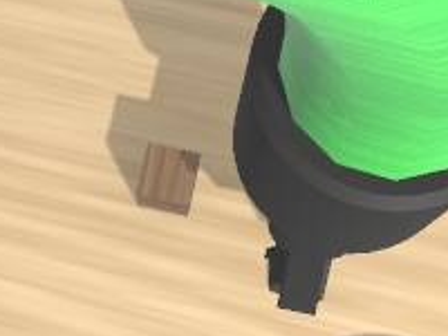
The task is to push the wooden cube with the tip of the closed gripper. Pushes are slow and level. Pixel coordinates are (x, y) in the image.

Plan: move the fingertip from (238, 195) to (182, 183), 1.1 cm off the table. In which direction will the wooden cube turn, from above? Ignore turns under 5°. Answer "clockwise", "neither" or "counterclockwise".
neither
